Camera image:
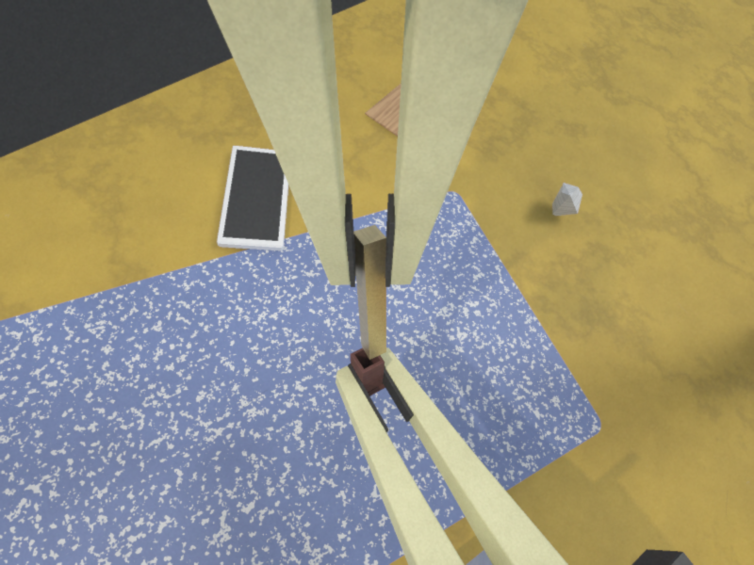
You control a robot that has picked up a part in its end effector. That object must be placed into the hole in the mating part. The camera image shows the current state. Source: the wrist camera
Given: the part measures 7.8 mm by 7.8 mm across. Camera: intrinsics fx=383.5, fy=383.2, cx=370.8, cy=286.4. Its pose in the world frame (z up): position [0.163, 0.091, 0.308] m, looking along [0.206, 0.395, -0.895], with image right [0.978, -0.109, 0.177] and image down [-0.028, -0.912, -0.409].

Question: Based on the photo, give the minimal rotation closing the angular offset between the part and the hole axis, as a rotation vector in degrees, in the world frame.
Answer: [7, 3, 0]
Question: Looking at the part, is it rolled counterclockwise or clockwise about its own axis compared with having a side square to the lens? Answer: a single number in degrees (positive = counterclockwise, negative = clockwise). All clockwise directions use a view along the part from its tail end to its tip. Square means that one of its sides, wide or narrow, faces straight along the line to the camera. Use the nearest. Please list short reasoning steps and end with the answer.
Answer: Across its tip, its midline runs from x=365, y=352 to x=382, y=345
Square to the camera, that would run from x=364, y=349 to x=383, y=348
So it's rolled about 25° counterclockwise
=> 25
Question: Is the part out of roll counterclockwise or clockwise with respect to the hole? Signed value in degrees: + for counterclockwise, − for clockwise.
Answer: -4
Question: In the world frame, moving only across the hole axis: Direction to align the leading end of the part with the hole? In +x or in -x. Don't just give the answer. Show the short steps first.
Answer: Move right ≈ -2.5 mm, along [0.97, -0.17, 0.16]
Move away from the camera ≈ -1.6 mm, along [0.20, 0.95, -0.24]
x: -2.5 × 0.97 + -1.6 × 0.2 = -2.7 mm
=> -x
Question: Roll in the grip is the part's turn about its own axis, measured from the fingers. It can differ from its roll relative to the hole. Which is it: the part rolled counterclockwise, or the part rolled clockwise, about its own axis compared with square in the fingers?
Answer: Counterclockwise
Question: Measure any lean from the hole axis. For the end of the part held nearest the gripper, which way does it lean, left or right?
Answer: left
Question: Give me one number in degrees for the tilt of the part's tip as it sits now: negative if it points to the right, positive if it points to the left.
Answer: -4°
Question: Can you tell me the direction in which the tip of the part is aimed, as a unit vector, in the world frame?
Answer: [0.15, -0.38, -0.91]
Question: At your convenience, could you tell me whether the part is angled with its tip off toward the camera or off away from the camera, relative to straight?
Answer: Toward
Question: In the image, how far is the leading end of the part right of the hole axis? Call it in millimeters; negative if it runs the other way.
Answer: 2.5
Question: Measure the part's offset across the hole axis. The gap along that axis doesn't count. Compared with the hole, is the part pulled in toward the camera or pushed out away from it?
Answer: Pushed out
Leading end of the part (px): x=373, y=348
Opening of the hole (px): x=367, y=357
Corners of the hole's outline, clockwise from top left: x=354, y=354, x=370, y=346, x=380, y=360, x=364, y=369
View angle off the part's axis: 36°
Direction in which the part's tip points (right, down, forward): [0.03, 0.71, 0.70]
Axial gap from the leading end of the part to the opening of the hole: 4.5 mm
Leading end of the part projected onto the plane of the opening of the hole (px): x=373, y=354
